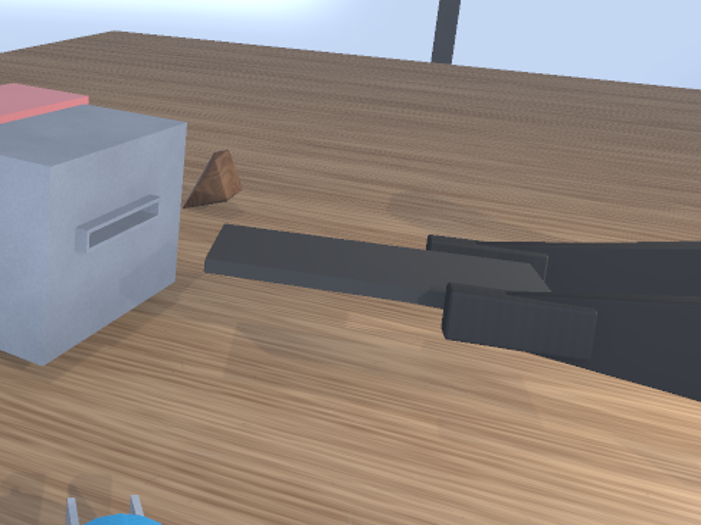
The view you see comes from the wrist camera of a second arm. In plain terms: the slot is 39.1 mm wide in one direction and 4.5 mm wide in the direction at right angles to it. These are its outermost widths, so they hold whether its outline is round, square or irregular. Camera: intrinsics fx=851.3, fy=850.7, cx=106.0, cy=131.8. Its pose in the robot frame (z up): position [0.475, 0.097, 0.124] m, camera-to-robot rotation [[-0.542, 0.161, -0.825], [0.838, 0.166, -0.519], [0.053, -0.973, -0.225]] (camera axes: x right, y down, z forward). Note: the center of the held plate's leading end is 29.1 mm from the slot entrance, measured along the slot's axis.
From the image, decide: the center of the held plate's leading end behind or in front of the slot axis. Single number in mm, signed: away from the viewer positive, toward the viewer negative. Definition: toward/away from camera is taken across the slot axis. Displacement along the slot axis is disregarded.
0

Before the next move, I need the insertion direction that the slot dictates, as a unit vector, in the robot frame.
[0.00, -1.00, 0.00]

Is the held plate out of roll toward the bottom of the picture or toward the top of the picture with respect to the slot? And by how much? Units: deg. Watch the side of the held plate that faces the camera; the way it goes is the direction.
up, 4°

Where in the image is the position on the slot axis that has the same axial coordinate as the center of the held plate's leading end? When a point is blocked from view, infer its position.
(214, 246)

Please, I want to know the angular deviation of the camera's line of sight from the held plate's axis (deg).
84°

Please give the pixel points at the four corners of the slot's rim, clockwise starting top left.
(89, 233), (158, 201), (157, 214), (88, 248)

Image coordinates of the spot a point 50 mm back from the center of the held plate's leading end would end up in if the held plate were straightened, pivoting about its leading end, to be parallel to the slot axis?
(396, 293)

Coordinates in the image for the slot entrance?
(126, 223)

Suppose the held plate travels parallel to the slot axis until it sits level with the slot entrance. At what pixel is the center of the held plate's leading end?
(126, 223)

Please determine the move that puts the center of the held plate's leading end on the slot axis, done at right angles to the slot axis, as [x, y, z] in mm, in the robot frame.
[0.0, 0.0, -0.1]

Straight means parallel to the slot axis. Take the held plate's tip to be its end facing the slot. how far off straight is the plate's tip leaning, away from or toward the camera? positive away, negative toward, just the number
-16°

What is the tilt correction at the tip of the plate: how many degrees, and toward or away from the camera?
16° away from the camera

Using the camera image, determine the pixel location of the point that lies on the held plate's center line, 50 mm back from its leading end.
(402, 272)

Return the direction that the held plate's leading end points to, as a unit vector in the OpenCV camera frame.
[-0.96, -0.10, 0.25]

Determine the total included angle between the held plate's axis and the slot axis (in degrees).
18°
